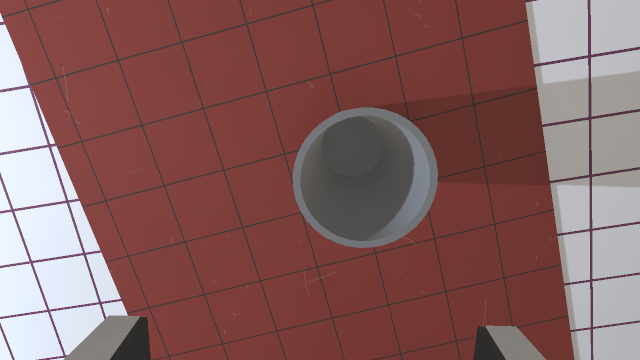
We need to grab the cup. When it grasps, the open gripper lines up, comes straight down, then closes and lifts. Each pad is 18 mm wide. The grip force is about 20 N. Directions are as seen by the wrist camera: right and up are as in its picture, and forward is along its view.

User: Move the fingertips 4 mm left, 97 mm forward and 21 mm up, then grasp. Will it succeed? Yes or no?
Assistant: No

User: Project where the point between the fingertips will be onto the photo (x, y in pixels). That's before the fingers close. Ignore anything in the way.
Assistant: (307, 237)
